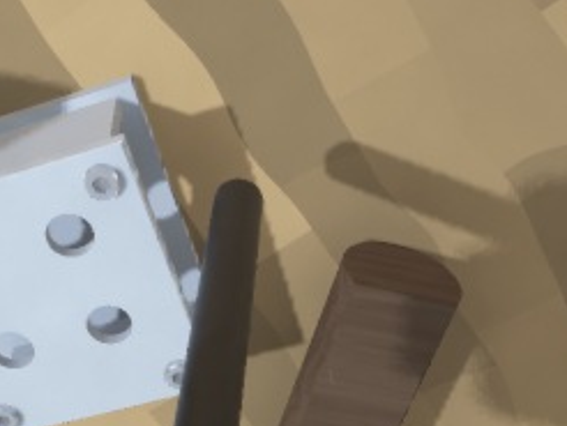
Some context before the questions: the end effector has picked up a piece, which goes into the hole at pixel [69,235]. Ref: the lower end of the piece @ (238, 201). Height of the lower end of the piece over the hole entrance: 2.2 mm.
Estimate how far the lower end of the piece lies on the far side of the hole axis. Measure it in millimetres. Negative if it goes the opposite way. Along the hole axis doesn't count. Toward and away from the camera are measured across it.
-10.4

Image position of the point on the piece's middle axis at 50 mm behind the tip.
(212, 384)

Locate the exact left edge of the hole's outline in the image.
(45, 233)

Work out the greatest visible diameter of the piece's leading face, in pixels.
49 px

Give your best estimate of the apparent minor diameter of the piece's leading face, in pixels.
44 px

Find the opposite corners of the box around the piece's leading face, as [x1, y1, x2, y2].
[214, 178, 263, 223]

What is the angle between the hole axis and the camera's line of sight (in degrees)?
31 degrees

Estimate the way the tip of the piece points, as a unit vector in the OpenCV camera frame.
[0.13, -0.65, 0.75]

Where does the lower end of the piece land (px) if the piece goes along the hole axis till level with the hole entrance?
(238, 194)
